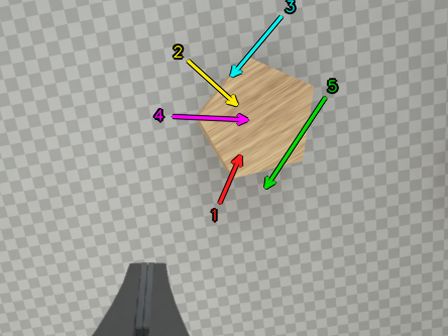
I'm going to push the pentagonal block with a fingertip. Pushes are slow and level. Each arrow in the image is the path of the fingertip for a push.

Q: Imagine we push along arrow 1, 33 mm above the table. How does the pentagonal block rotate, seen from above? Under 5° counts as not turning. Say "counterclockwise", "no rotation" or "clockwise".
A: no rotation
